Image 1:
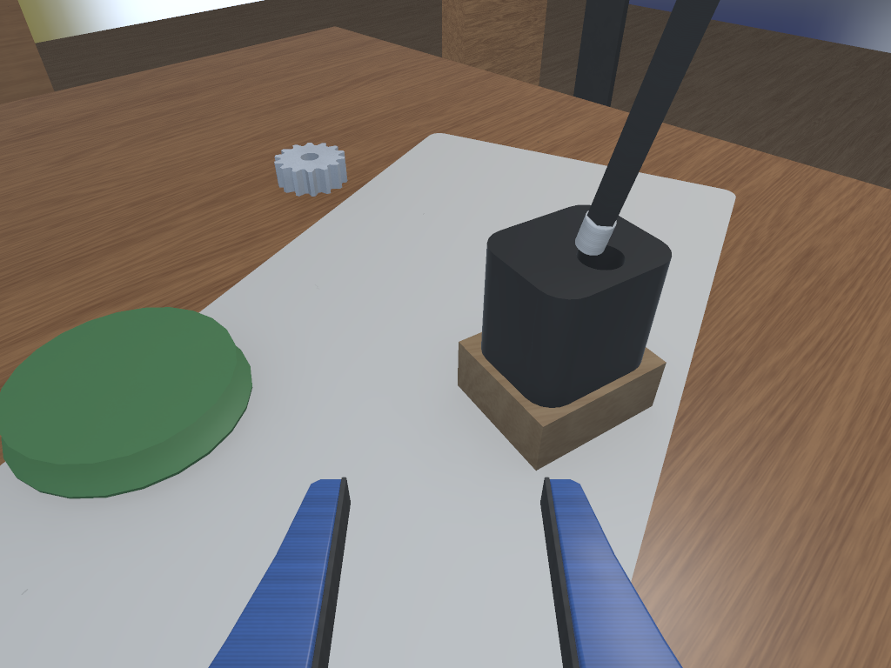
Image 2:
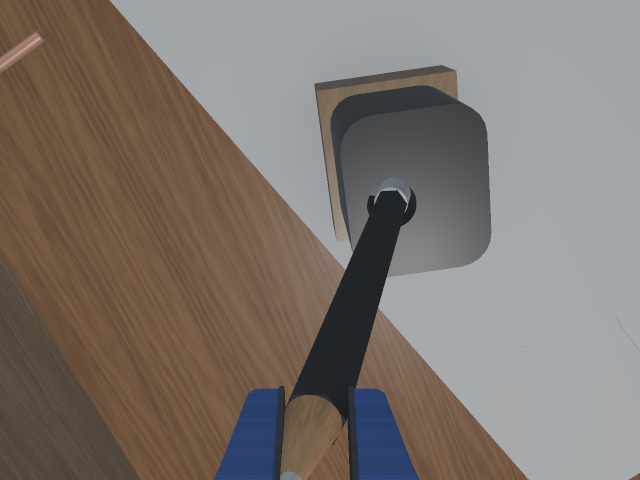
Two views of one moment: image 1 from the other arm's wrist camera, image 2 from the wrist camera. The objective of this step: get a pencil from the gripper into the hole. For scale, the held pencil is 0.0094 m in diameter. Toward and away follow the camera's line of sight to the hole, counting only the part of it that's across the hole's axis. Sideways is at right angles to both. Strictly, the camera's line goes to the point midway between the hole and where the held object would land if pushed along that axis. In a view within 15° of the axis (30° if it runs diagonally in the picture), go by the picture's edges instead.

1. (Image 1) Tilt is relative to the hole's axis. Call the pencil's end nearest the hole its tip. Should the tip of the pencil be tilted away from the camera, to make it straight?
No
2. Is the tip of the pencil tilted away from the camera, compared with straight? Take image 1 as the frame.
Yes
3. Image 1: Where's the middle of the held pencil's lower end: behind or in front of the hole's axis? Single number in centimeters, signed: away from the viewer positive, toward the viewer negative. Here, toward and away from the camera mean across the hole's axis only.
-0.39
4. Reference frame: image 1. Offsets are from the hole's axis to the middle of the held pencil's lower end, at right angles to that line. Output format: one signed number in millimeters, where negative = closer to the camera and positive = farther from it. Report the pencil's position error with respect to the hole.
-3.9
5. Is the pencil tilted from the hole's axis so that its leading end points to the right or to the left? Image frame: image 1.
Left
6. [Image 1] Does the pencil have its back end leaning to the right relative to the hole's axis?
Yes
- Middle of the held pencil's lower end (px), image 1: [588, 246]
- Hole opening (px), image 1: [600, 256]
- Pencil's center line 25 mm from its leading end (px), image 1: [616, 183]
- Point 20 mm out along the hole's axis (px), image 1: [612, 200]
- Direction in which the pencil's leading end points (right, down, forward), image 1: [-0.13, 0.59, 0.80]
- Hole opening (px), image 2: [391, 205]
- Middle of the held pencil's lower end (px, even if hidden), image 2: [394, 191]
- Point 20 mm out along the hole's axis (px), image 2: [403, 226]
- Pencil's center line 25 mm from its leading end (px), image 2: [385, 219]
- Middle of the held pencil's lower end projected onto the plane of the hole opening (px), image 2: [392, 187]
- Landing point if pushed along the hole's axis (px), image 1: [586, 261]
